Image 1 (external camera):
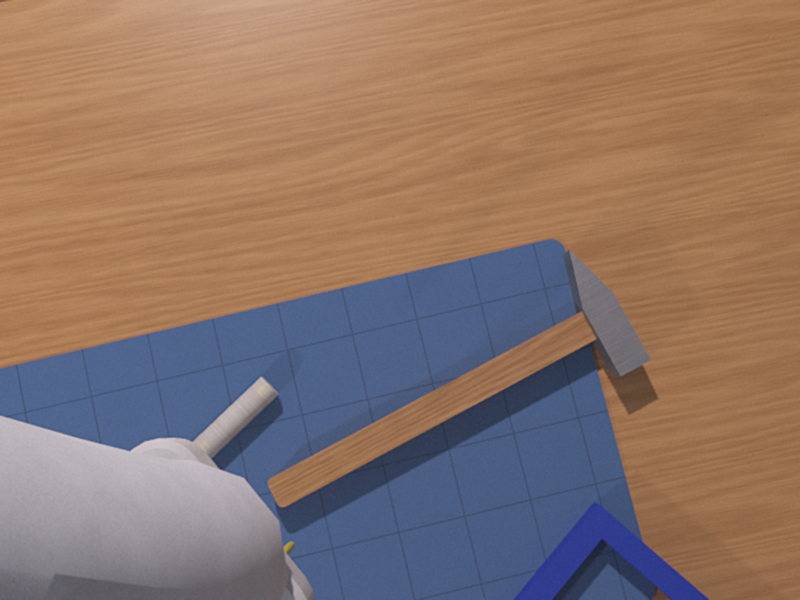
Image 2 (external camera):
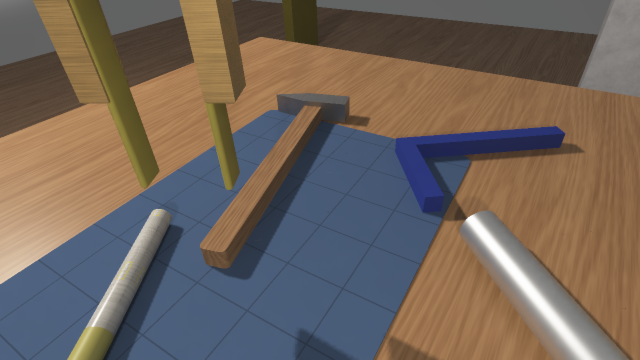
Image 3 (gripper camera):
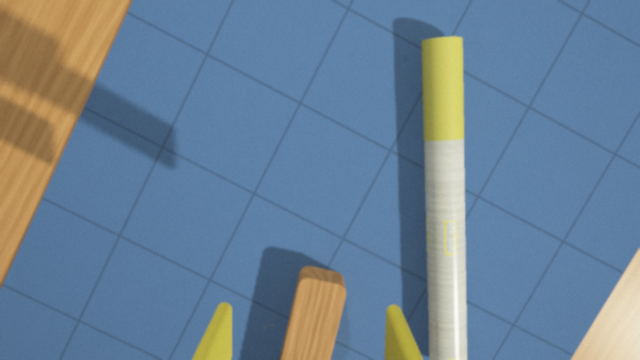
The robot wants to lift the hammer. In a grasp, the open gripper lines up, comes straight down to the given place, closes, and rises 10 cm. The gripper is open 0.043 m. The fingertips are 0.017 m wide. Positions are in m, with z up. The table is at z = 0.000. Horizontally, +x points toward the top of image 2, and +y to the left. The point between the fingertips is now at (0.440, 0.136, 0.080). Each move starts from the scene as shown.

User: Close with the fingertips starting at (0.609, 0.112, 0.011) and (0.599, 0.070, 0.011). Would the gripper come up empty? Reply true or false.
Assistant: false

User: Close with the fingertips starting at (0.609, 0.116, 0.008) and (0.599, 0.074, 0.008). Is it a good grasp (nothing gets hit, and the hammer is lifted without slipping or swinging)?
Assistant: Yes

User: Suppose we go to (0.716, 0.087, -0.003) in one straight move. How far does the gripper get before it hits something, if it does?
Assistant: About 0.224 m

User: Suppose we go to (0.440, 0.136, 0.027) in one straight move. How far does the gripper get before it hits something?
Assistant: All the way
